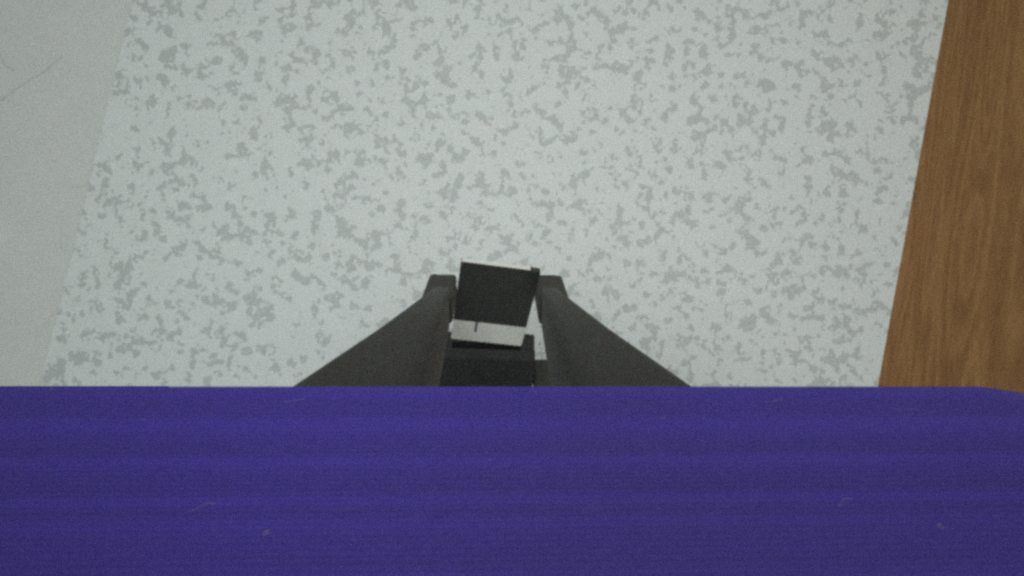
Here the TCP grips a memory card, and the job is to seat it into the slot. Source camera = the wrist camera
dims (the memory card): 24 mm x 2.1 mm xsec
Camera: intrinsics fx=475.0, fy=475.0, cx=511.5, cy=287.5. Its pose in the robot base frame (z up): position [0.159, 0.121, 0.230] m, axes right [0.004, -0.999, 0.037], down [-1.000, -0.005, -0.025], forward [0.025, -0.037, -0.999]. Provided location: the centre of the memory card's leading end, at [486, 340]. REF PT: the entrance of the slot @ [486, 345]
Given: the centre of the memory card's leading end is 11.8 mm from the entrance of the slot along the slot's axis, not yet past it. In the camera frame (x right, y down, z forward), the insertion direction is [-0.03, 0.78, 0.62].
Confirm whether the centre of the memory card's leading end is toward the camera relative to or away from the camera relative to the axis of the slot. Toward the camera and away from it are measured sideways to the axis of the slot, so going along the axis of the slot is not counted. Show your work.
Leading end at [486, 340], slot at [486, 345]
Gap along the axis ≈ 11.8 mm
Pushed straight in, it lands at [486, 364]
Its miss has a component of 19.3 px toward the camera
Scale that way ≈ 2.02 px/mm
Offset = 19.3 / 2.02 = 9.6 mm
=> toward
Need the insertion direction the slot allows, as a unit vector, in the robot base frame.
[-0.77, 0.00, -0.64]
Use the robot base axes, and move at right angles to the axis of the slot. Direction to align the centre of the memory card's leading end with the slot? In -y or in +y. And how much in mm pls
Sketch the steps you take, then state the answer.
Move right ≈ 0.0 mm, along [0.01, -1.00, -0.02]
Move away from the camera ≈ 9.6 mm, along [0.64, 0.02, -0.77]
y: 0.0 × -1.0 + 9.6 × 0.02 = 0.2 mm
=> +y, 0.2 mm
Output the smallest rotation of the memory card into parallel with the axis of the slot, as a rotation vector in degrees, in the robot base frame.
[-5, 0, 6]
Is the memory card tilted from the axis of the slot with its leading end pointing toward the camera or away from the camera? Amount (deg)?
0 degrees
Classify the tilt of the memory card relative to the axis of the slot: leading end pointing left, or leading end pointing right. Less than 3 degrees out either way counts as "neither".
left
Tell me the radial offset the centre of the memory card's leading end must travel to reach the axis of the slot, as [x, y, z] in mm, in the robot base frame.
[6.1, 0.2, -7.3]
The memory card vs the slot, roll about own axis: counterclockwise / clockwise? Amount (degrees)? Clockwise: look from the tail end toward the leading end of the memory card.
counterclockwise, 3 degrees
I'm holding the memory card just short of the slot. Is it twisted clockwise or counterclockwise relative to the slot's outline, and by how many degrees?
Counterclockwise, 3 degrees.
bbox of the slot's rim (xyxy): [451, 340, 520, 349]
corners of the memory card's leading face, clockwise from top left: [451, 334], [521, 342], [521, 346], [450, 338]
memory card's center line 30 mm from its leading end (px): [500, 270]
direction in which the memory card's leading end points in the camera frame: [-0.17, 0.78, 0.61]
